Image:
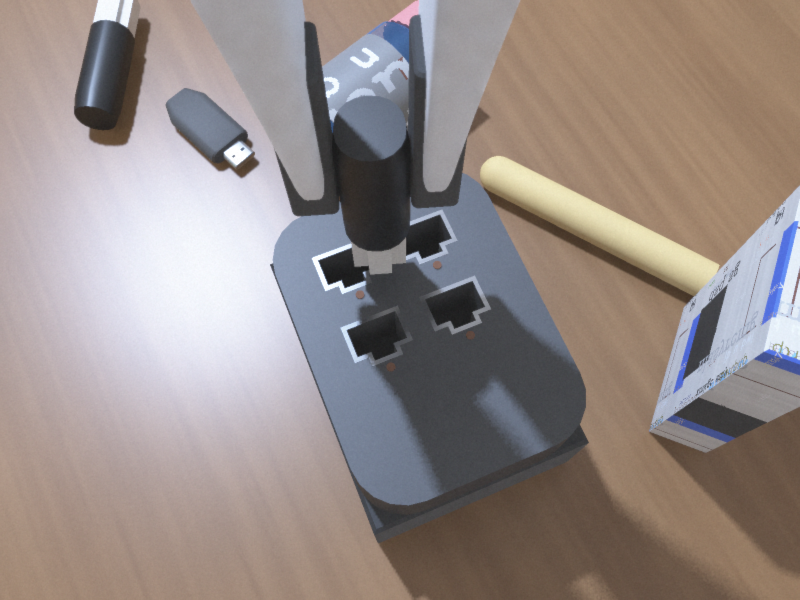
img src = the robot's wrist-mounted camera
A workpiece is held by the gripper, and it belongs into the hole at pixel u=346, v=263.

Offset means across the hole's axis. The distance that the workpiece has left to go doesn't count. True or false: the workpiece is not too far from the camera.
True
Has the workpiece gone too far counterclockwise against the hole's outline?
No
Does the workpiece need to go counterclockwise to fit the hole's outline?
Yes
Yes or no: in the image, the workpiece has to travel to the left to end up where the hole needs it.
Yes
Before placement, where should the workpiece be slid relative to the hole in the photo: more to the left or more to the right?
It should be slid more to the left.
